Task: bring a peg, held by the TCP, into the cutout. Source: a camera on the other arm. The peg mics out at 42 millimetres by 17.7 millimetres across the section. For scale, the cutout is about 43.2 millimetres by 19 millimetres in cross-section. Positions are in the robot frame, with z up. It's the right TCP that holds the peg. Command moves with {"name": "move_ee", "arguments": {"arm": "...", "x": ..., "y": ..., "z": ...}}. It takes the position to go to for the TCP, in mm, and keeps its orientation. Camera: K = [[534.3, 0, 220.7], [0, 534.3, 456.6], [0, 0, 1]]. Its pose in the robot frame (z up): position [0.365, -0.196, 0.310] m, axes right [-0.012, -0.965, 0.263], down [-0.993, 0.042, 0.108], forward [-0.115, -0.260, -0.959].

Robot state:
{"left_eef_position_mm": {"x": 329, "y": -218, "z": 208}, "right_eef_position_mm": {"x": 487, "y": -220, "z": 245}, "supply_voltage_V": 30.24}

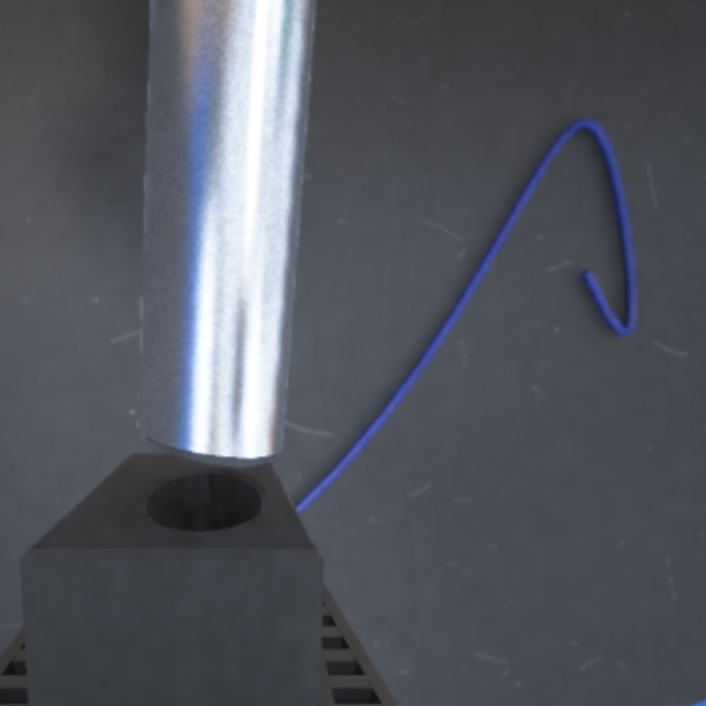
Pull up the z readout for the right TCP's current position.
245 mm
